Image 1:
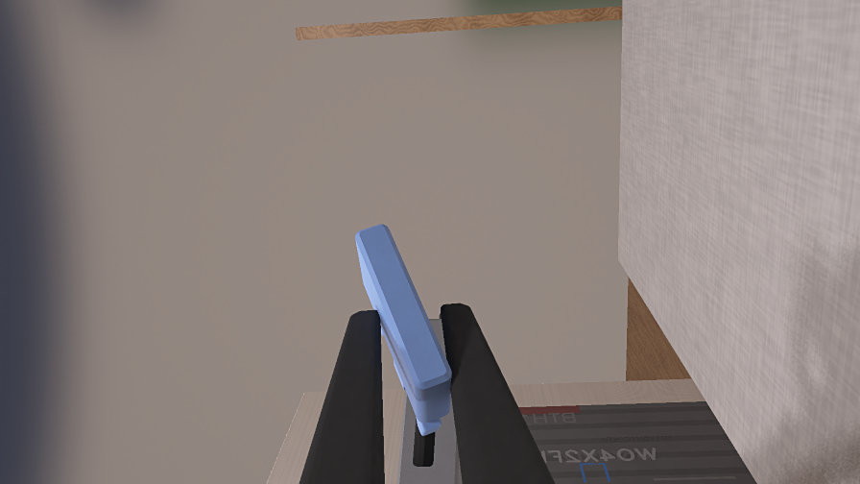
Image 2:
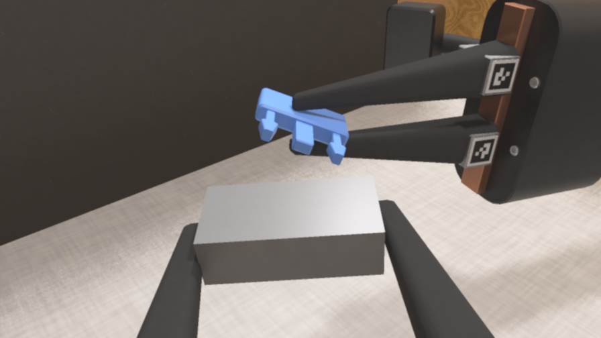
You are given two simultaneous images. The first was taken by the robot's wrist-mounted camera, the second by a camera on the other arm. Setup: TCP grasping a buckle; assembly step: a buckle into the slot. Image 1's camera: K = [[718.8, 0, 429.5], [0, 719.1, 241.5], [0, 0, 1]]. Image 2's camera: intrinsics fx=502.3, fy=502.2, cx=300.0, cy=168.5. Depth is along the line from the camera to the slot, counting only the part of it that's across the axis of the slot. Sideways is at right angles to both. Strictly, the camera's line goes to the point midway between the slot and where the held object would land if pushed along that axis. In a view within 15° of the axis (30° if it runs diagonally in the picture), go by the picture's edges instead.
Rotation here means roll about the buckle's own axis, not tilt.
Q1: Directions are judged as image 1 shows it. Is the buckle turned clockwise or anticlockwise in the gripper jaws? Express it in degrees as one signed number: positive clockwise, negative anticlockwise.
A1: -17
